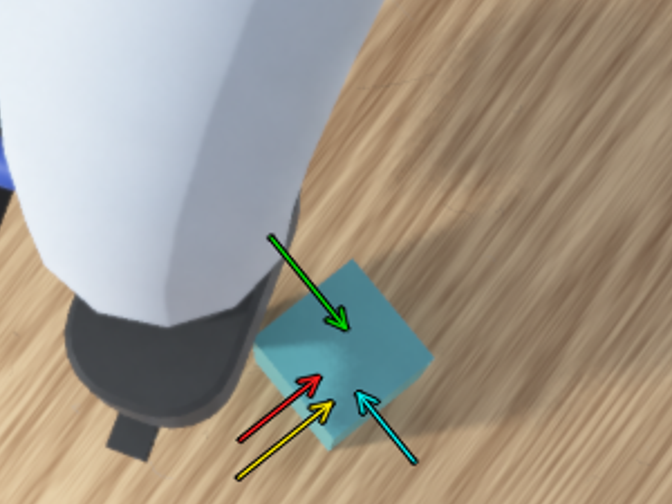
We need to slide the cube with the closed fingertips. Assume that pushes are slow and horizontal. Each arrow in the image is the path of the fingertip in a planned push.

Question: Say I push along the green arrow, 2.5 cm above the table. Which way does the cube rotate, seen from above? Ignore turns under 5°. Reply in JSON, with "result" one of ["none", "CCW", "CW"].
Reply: {"result": "CW"}
